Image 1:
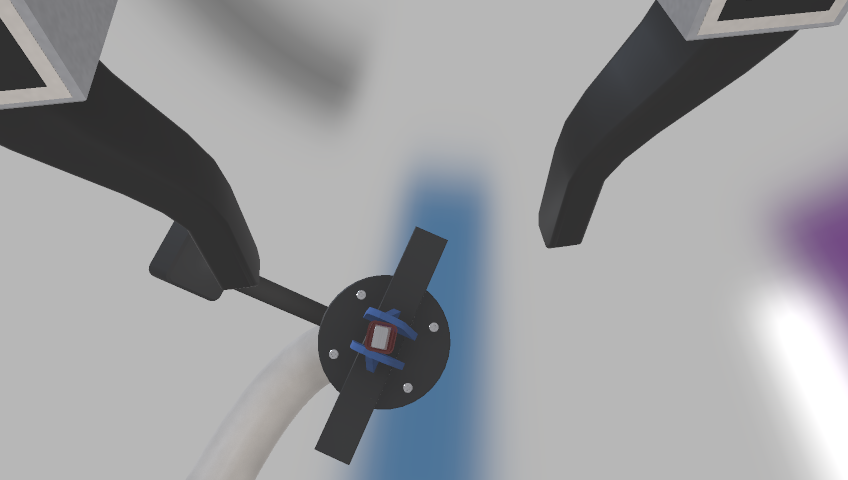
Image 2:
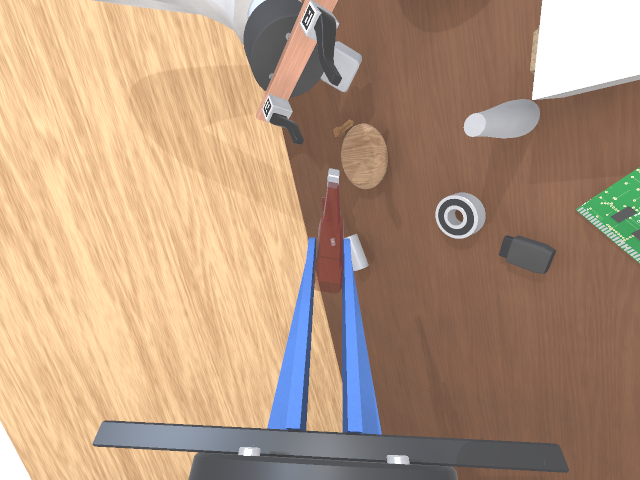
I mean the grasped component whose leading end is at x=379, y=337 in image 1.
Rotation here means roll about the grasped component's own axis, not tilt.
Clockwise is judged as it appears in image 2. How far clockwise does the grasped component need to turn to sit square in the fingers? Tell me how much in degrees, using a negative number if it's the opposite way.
-12
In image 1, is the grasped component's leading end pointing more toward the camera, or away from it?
toward
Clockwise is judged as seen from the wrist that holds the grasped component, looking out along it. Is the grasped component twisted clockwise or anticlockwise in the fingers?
clockwise
